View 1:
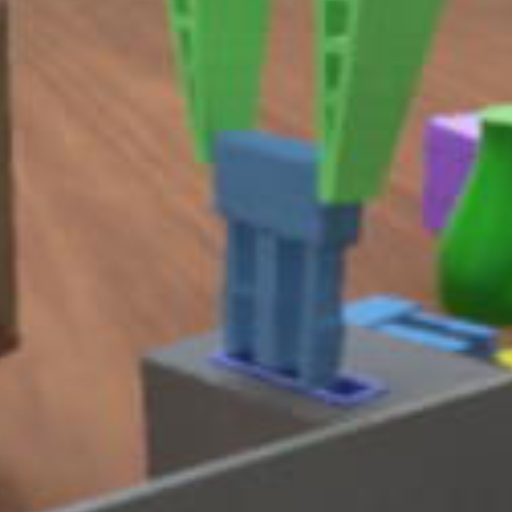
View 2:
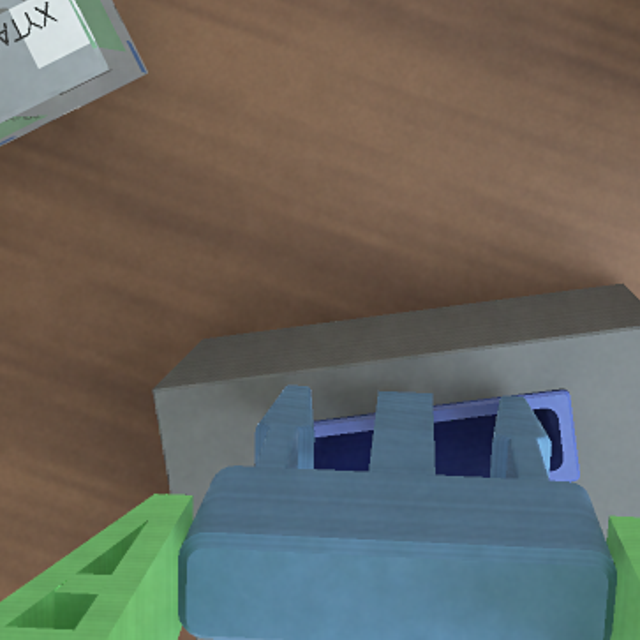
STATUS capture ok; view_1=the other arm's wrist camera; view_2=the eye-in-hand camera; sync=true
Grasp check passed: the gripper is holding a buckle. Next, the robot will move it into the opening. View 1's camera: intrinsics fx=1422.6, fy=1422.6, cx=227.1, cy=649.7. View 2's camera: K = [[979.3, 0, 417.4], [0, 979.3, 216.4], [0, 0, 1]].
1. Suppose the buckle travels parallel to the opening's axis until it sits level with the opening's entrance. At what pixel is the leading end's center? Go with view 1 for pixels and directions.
(279, 381)
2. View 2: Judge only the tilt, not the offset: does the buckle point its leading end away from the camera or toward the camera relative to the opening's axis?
toward
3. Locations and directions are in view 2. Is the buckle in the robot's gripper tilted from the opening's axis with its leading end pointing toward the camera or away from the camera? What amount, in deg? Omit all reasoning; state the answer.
toward, 4°
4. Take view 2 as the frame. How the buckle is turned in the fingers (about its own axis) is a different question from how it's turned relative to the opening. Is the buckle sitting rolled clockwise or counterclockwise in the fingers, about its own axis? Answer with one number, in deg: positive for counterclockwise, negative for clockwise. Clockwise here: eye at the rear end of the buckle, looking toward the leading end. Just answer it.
0
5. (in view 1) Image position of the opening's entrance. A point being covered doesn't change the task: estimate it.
(295, 370)
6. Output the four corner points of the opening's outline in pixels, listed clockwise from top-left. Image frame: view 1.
(219, 355), (250, 345), (376, 387), (345, 398)
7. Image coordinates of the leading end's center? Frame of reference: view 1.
(279, 366)
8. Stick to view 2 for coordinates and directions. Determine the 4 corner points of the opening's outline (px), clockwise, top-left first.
(288, 440), (557, 406), (565, 469), (298, 503)
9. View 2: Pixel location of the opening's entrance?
(426, 455)
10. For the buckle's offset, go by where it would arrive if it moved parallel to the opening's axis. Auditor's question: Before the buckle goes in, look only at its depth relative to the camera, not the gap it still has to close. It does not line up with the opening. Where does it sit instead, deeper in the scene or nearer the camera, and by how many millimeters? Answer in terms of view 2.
Nearer the camera, 6 mm
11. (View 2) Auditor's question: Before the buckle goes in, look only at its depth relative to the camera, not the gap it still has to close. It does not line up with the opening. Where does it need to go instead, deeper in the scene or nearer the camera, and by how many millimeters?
Deeper in the scene, 6 mm
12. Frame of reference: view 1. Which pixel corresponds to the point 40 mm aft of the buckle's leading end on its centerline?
(285, 158)
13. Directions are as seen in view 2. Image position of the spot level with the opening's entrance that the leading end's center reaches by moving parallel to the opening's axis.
(405, 410)
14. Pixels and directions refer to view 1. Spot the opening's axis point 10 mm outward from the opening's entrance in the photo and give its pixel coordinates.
(295, 323)
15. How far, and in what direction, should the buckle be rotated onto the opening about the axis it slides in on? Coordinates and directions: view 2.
11 degrees counterclockwise
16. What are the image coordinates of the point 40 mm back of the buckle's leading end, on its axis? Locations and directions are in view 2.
(397, 584)
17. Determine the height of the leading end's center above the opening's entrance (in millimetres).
3 mm
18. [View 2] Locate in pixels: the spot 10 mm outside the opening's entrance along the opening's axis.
(425, 483)
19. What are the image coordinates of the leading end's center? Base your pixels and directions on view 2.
(404, 418)
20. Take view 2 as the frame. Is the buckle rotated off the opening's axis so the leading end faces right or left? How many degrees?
left, 1°
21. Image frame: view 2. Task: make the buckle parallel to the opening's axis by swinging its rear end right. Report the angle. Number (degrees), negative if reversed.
-1
